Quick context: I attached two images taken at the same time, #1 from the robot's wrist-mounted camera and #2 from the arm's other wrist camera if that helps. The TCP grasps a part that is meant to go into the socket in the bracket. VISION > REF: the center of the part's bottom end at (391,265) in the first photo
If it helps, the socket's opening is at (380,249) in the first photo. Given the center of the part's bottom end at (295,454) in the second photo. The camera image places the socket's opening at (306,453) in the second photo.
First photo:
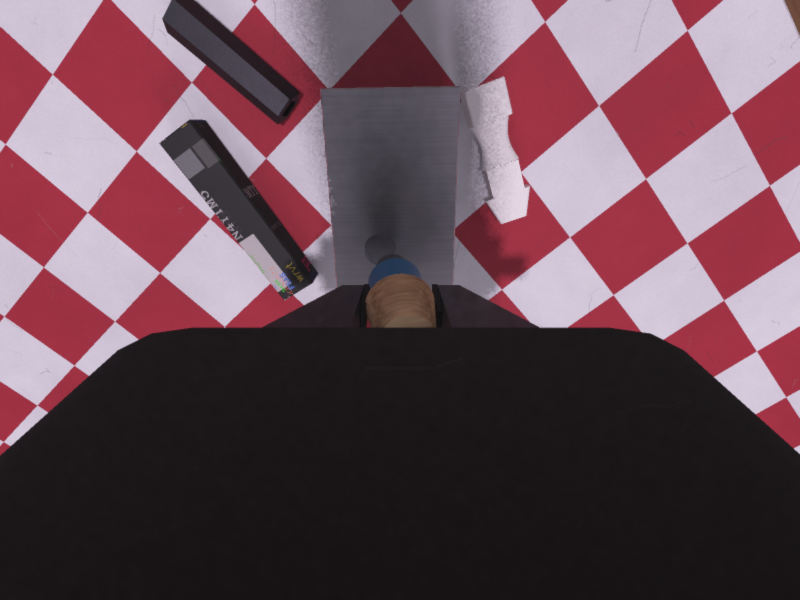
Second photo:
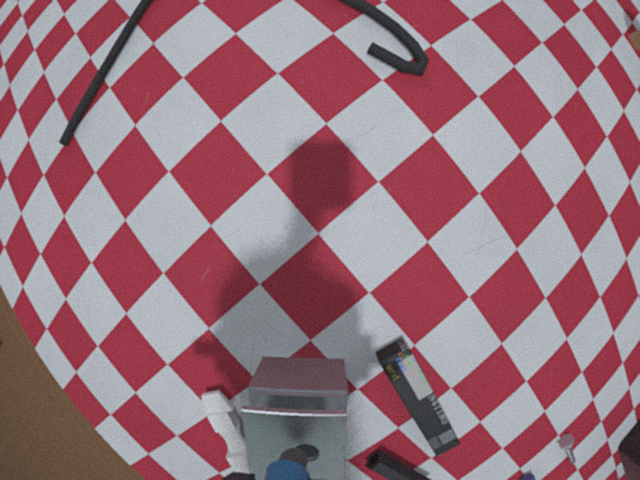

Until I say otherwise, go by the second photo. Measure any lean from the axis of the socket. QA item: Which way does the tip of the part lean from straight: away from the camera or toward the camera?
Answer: The tip leans 3° away from the camera.
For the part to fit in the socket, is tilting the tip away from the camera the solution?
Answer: No
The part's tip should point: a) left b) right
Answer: a
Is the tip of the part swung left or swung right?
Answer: It's swung right.
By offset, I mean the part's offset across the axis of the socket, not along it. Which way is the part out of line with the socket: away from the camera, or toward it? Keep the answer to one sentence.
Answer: It is out of line toward the camera.
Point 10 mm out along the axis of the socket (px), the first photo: (378,259)
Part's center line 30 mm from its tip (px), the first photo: (401,310)
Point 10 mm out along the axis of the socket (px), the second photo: (304,470)
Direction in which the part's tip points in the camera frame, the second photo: [0.13, 0.01, 0.99]
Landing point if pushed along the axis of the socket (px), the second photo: (296,446)
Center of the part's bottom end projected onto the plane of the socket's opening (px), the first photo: (391,260)
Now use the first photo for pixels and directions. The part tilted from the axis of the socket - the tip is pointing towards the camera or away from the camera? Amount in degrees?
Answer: Towards, 3°
